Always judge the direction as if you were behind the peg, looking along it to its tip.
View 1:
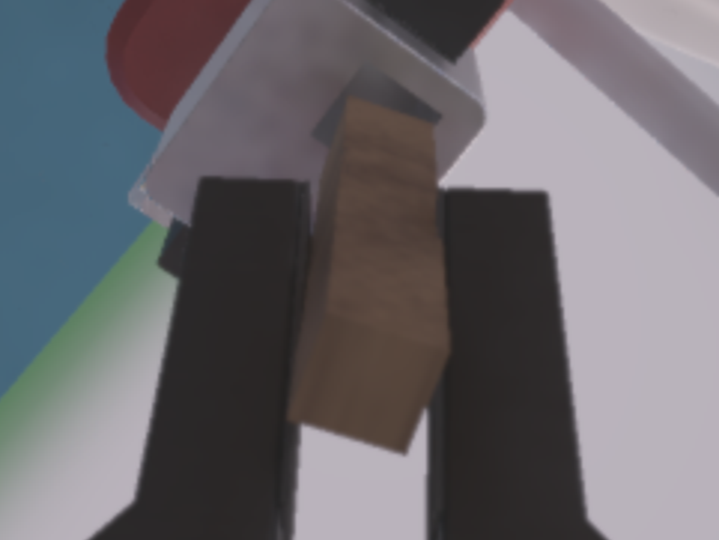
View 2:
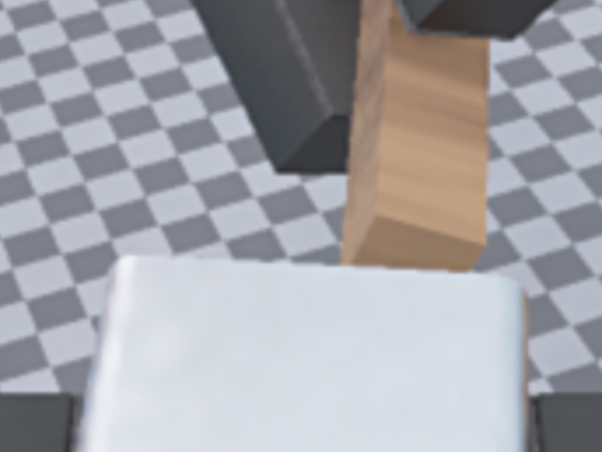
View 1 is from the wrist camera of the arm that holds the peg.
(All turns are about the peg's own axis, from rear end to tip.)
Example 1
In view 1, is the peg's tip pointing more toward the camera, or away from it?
Away

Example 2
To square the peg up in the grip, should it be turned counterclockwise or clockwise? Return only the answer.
Counterclockwise
